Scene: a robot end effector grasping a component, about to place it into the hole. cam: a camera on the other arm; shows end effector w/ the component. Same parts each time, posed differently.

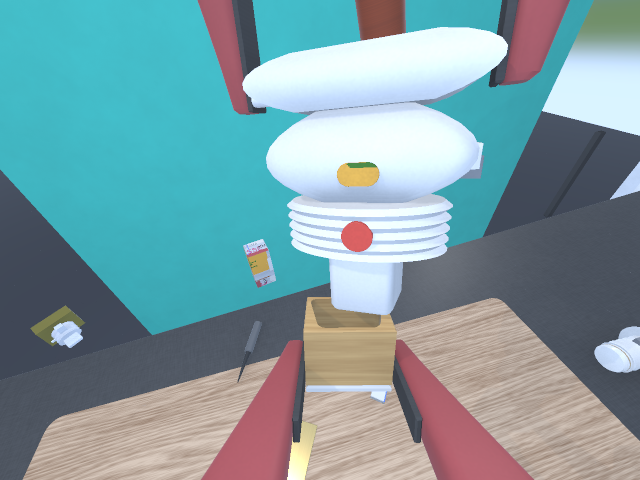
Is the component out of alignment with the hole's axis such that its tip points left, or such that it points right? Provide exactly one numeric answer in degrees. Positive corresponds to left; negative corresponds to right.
-2
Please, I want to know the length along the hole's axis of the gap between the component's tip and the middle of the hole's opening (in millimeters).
3.2 mm

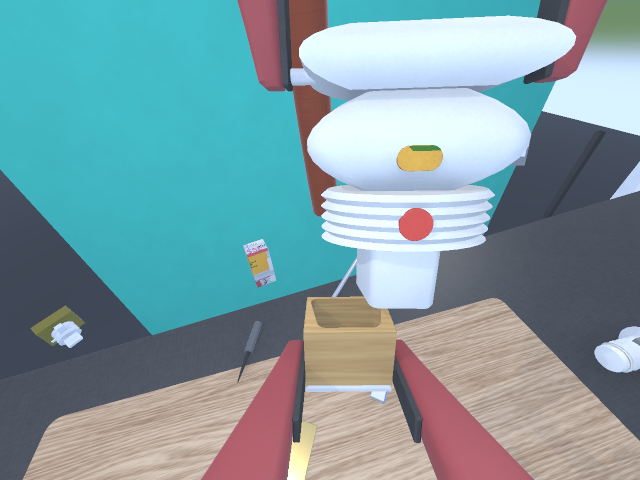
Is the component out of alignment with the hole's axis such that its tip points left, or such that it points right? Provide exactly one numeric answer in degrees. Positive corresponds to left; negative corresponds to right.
0
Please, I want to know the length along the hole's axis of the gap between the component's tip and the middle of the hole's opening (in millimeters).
6.3 mm

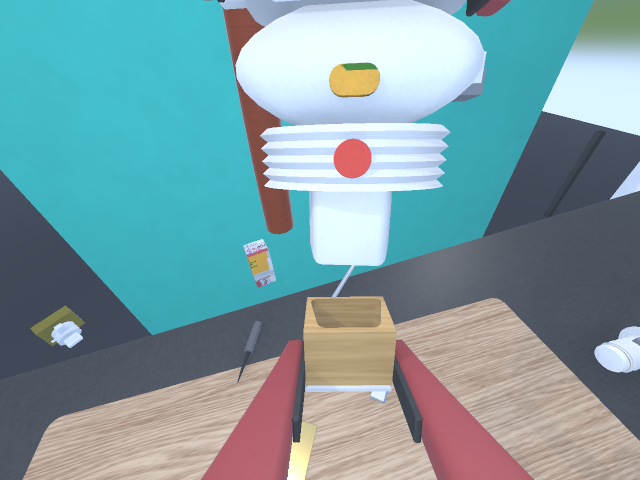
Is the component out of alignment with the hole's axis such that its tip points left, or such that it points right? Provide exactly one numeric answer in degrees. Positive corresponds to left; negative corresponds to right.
0
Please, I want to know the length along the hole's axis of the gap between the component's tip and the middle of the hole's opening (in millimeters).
22.7 mm

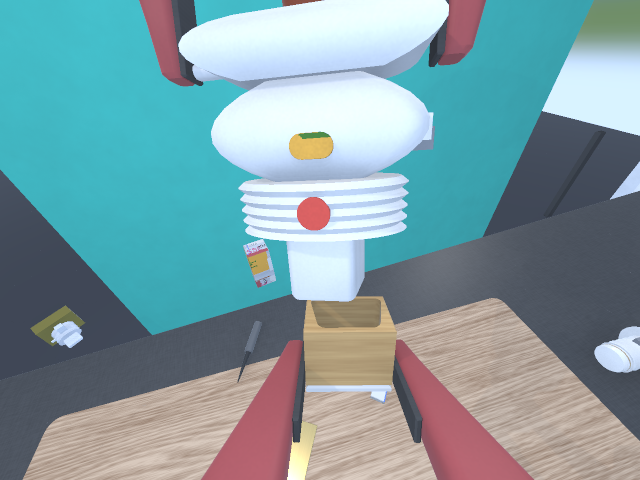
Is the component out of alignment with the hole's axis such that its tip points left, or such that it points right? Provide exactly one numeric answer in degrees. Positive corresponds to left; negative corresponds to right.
-2
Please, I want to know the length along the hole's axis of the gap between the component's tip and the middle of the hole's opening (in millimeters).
9.7 mm
